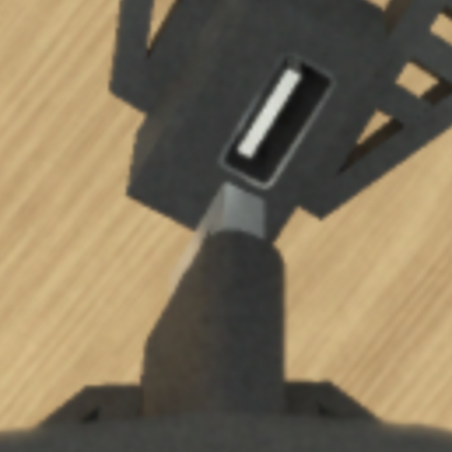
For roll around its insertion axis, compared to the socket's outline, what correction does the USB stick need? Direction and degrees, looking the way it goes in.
Clockwise 2.6°
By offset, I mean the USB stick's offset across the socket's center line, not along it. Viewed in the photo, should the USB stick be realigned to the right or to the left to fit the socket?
Right
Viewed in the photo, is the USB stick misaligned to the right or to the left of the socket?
Left
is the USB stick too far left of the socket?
yes
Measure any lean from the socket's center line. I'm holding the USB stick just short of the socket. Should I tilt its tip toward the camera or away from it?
Away from the camera.
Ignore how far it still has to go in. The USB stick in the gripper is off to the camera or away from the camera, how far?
Away from the camera, 9 mm.
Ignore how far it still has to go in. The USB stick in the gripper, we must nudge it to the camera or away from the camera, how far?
To the camera, 9 mm.
